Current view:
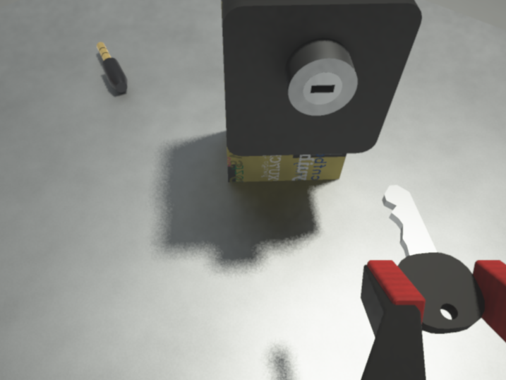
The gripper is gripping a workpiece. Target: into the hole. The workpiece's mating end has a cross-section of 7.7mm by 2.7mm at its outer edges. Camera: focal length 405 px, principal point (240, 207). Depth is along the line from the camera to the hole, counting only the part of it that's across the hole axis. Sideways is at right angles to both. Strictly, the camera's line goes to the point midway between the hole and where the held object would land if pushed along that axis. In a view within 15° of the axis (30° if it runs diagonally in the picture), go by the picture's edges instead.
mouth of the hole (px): (322, 88)
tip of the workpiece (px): (391, 188)
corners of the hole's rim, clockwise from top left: (311, 85), (335, 84), (333, 92), (310, 93)
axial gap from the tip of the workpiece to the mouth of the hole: 41.9 mm
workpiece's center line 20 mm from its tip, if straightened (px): (410, 245)
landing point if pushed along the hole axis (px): (361, 98)

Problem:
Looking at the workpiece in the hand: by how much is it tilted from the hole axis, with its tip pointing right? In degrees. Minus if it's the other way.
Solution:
-4

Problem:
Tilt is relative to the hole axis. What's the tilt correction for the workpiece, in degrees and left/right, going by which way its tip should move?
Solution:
4° right

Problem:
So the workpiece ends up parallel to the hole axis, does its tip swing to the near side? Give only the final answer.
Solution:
no

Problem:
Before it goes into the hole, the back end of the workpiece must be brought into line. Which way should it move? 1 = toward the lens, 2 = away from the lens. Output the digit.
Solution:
1

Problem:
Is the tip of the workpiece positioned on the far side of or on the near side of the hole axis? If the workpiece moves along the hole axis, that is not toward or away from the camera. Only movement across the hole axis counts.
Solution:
far side

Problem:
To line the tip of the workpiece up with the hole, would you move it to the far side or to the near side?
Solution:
near side
